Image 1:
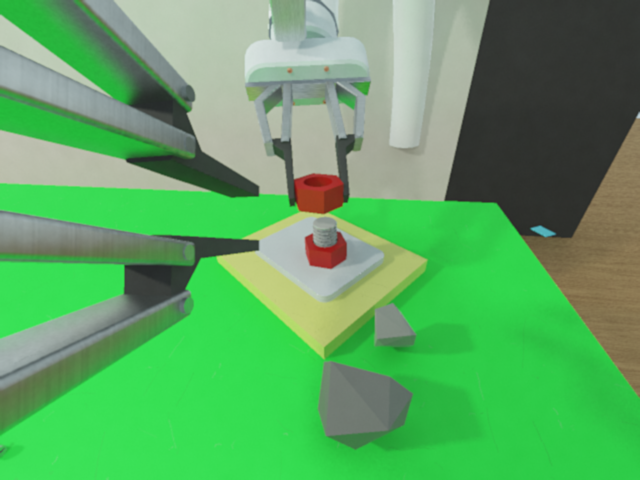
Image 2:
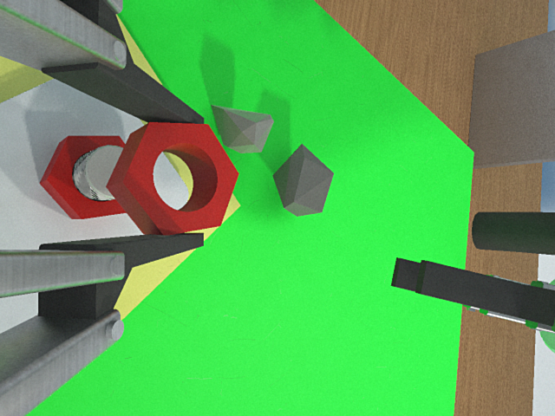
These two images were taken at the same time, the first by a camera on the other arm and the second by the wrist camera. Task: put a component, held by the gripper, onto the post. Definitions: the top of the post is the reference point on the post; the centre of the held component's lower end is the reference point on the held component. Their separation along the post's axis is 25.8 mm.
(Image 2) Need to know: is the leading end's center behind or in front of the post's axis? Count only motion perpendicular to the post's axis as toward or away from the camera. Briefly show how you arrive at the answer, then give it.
Image 2: leading end at x=164, y=182, post at x=115, y=171
Image 1: leading end at x=318, y=203, post at x=324, y=222
Let g be the gap along the axis, d the offset away from image 2's camera, and s the offset downward in image 2
s ≈ 8.9 mm
In image 2 it looks 15.7 mm out along the axis: 0.32 g + 0.95 d - 0.08 s = 15.7
In image 1 it looks 16.4 mm out along the axis: 0.86 g - 0.47 d - 0.19 s = 16.4
Solving: g = 25.7 mm, d = 8.6 mm
Final answer: behind
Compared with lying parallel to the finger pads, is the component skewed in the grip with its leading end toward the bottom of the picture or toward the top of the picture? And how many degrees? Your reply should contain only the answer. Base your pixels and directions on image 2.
down, 1 degree
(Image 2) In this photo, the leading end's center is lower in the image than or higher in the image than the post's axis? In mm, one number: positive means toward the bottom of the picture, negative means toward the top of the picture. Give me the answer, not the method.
8.9
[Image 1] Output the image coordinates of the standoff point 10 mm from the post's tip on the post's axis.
x=324, y=213
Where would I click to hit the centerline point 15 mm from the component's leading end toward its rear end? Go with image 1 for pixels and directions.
x=318, y=187
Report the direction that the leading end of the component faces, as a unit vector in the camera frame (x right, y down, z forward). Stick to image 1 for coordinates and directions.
[0.03, 0.85, 0.53]
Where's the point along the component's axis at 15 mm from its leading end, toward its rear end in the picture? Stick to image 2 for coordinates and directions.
x=180, y=178
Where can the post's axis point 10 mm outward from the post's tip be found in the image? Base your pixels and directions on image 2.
x=123, y=169
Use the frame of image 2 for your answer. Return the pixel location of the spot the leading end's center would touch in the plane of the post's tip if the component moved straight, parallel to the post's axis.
x=140, y=186
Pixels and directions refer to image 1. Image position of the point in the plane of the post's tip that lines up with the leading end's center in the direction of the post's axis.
x=319, y=228
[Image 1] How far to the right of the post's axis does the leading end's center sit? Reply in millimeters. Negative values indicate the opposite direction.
-5.1
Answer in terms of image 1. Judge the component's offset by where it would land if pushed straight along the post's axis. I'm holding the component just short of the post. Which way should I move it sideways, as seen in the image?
Right.
